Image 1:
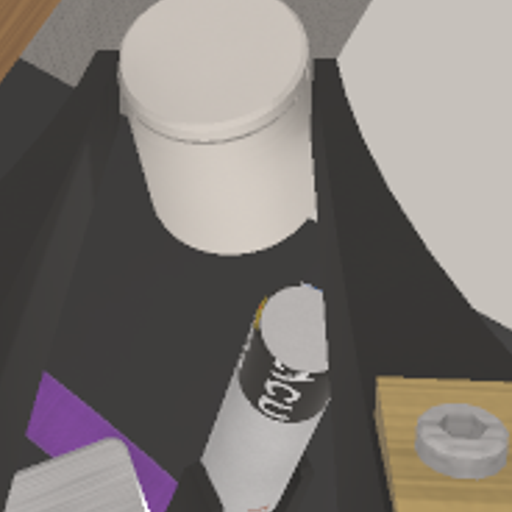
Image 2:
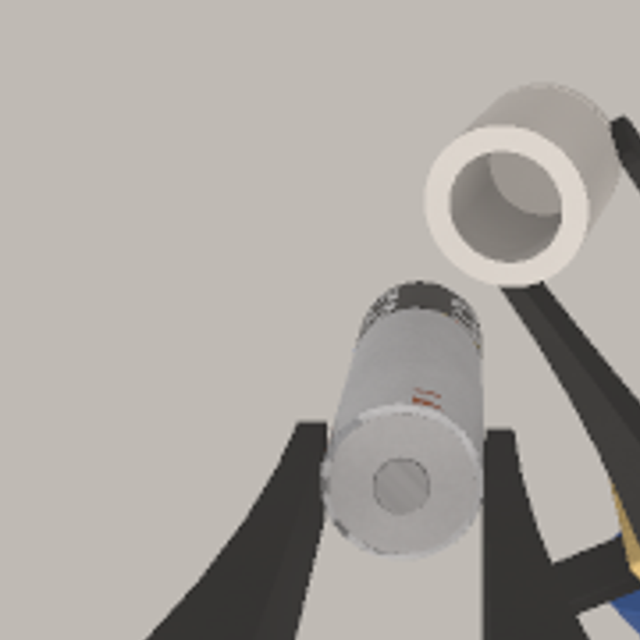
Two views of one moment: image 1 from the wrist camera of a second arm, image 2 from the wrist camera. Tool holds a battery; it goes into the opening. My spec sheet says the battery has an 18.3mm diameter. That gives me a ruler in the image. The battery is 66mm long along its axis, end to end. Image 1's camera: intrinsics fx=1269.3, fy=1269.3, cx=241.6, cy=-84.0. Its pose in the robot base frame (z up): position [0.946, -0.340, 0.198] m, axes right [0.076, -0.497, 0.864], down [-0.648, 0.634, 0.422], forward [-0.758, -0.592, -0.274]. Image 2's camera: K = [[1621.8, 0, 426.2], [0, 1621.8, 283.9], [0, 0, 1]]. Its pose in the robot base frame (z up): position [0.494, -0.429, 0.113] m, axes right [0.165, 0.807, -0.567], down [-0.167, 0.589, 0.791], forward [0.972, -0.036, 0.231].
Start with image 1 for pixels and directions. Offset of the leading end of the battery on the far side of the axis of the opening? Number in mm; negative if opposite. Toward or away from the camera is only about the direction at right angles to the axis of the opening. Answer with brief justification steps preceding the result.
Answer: Image 1: tip at [306, 328], opening at [236, 178]
Image 2: tip at [420, 340], opening at [505, 207]
Let g be the gap along the axis, d the offset away from image 1's camera, and s the offset to the right in image 1
s ≈ 7.1 mm
In image 1 it looks 28.0 mm out along the axis: 0.58 g - 0.81 d + 0.02 s = 28.0
In image 2 it looks 2.9 mm across the axis (right is positive): -0.83 d - 0.56 s = 2.9
Solving: g = 36.5 mm, d = -8.3 mm
So: -8.3

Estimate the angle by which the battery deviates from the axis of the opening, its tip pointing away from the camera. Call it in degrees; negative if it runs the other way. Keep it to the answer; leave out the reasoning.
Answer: -3

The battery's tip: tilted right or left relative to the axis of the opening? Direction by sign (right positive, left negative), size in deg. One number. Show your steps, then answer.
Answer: Tip at [306, 328]
50 mm back along its center line: [253, 448]
If it were straight, that would be at [325, 451]
The difference has a component of 70.2 px left
At about 4.9 px/mm, that's 70.2 / 4.9 = 14.3 mm
Its rear end leans asin(14.3 / 50) = 17° that way, so its tip points right
So: 17
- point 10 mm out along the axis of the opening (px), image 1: [243, 213]
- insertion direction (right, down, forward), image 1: [-0.11, -0.72, -0.68]
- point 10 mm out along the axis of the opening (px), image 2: [490, 225]
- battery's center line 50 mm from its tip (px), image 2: [407, 442]
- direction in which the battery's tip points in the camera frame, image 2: [0.03, -0.21, 0.98]
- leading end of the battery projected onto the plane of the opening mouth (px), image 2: [481, 262]
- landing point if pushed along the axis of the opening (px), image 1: [287, 213]
